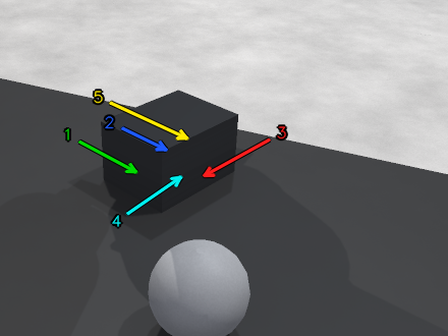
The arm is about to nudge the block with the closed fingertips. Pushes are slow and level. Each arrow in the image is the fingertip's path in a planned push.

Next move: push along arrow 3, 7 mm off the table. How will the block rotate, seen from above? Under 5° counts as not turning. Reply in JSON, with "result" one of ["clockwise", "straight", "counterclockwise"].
{"result": "clockwise"}
